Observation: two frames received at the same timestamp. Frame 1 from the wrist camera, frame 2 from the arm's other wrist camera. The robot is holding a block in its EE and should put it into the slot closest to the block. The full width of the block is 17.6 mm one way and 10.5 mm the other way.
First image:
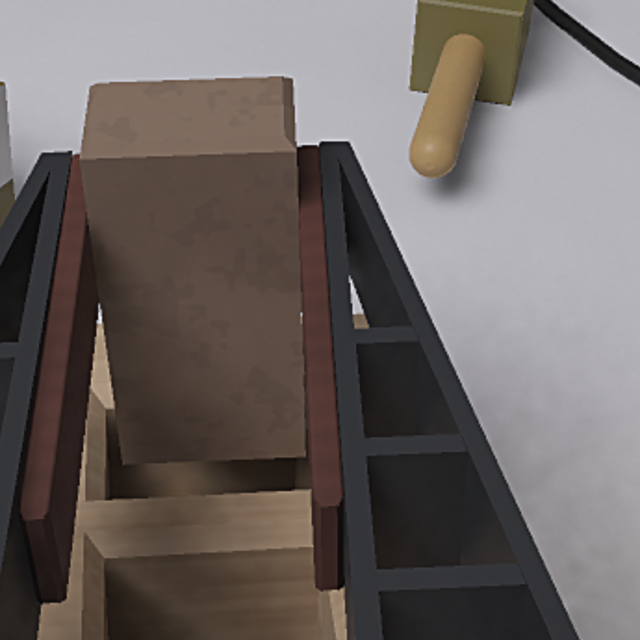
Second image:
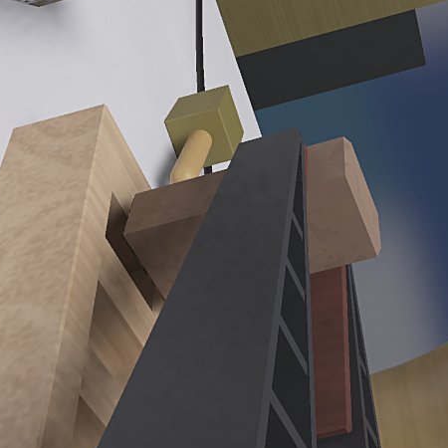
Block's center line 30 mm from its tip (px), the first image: (195, 188)
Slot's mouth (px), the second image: (140, 251)
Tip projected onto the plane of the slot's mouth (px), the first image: (215, 434)
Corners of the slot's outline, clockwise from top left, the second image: (119, 183), (165, 263), (161, 317), (111, 236)
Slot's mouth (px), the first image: (206, 434)
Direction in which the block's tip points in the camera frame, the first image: [0.01, 0.79, 0.61]
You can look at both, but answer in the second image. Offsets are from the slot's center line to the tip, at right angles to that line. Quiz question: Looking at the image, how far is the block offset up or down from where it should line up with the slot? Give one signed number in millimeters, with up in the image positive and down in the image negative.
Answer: -1 mm
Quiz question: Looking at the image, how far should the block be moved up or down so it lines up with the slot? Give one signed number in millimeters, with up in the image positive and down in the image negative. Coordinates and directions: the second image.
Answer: +1 mm
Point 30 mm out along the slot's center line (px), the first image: (208, 181)
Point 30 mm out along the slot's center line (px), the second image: (312, 206)
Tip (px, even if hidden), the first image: (215, 426)
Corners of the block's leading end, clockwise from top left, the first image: (139, 398), (293, 391), (295, 456), (134, 463)
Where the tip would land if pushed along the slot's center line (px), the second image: (142, 254)
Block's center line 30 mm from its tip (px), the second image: (316, 208)
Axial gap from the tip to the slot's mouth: 1 mm
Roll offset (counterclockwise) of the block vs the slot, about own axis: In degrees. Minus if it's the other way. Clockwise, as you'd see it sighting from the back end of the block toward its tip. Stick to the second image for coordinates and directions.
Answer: -4
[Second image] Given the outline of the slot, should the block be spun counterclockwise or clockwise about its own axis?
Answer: Counterclockwise
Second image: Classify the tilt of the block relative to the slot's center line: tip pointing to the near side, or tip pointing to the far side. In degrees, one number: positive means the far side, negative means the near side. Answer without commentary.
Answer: 6
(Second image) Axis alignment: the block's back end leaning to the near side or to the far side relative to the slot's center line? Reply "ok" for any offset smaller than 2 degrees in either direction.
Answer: Near side
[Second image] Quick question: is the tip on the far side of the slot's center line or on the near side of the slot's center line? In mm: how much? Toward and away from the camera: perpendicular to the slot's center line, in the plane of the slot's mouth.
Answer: Far side, 1 mm
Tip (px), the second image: (148, 253)
